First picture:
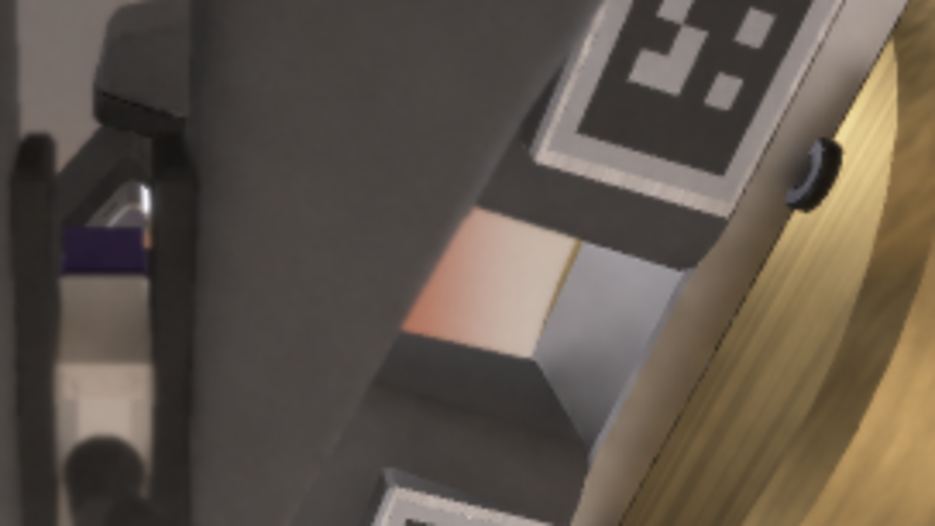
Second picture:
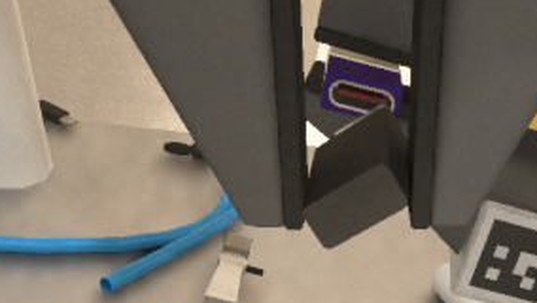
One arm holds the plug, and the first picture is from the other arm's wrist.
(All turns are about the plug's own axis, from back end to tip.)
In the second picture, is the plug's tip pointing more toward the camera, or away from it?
away

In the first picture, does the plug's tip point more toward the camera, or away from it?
toward

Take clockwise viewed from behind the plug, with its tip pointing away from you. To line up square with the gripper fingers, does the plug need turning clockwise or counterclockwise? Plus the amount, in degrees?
31.2 deg clockwise
